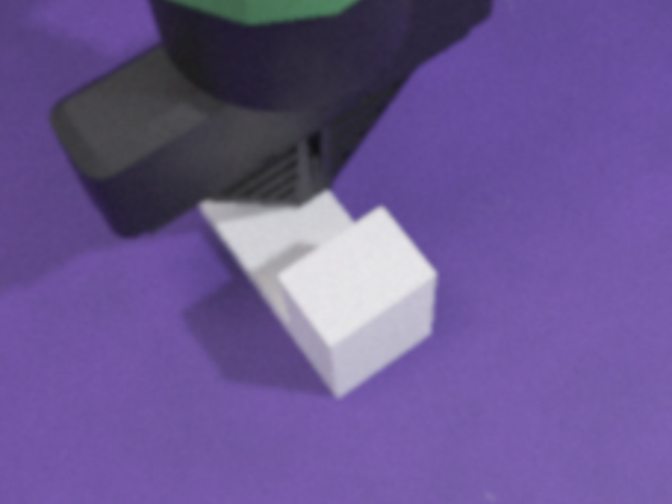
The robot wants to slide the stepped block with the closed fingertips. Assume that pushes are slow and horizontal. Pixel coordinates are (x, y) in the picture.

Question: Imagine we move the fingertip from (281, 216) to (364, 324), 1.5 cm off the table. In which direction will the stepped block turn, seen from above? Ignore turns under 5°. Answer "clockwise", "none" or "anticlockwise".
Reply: none
